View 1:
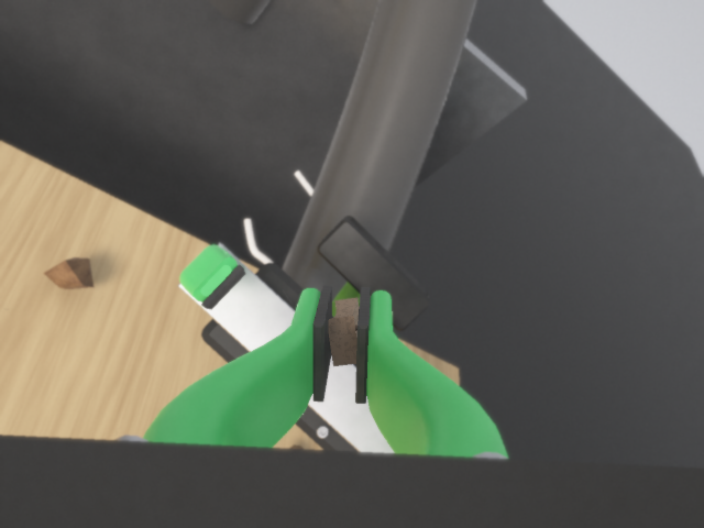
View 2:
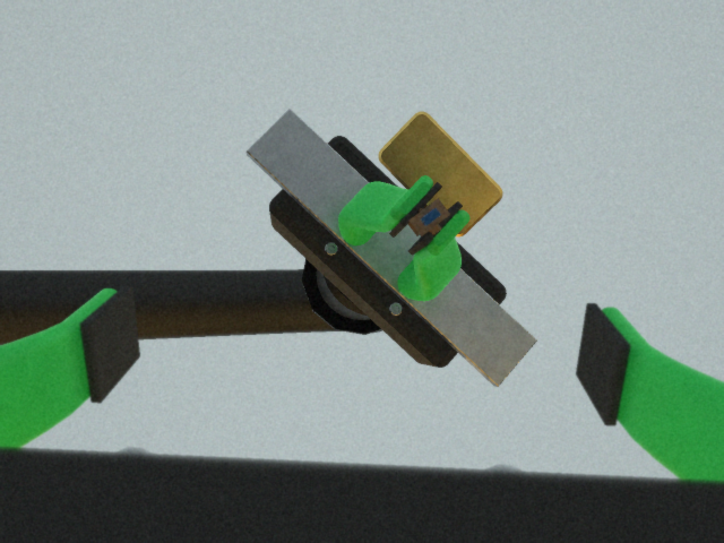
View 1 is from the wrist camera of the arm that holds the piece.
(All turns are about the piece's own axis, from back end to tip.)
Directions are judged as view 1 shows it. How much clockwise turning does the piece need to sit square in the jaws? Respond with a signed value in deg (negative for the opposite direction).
10
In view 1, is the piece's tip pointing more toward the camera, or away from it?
Away
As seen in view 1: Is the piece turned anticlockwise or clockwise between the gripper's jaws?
Anticlockwise
